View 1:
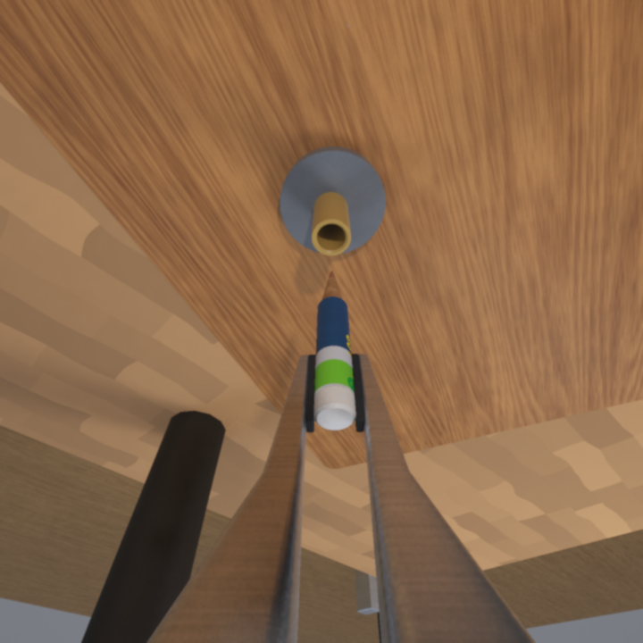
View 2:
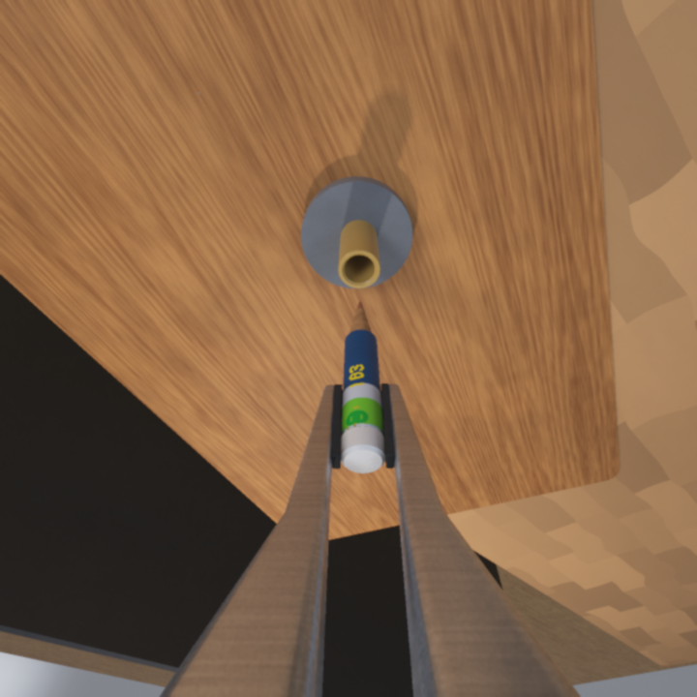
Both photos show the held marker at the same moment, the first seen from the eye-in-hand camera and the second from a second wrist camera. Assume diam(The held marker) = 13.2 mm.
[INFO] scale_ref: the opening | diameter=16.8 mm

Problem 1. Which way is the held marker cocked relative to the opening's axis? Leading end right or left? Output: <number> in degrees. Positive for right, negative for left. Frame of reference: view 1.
0

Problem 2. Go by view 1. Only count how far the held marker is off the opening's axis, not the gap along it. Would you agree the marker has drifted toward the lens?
No

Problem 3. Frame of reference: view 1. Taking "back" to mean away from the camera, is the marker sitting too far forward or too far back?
too far back

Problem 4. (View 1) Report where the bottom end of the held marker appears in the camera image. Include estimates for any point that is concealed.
[331, 272]

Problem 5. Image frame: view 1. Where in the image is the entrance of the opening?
[331, 238]

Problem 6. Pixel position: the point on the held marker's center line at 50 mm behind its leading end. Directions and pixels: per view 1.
[333, 338]

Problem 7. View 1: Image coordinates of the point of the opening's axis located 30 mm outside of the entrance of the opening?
[331, 264]

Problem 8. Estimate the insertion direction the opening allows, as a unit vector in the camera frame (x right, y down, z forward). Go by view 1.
[0.01, -0.62, 0.78]

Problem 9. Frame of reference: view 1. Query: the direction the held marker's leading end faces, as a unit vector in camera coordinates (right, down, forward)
[0.01, -0.62, 0.78]

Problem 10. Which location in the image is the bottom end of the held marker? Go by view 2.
[360, 302]

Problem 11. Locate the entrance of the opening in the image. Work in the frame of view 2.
[359, 270]

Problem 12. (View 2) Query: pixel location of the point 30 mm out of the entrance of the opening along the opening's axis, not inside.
[359, 299]

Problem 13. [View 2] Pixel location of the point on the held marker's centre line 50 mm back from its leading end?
[361, 374]

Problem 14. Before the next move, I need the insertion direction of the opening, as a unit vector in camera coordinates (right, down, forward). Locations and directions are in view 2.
[0.01, -0.62, 0.79]

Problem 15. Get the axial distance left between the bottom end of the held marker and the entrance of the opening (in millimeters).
35.2 mm

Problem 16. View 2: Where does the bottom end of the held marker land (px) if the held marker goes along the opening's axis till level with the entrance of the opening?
[359, 267]

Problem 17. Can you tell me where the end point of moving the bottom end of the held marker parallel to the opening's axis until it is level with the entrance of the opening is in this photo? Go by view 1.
[331, 240]

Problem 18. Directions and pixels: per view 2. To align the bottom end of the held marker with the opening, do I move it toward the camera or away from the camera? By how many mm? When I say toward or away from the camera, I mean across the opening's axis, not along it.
Away, 1.3 mm
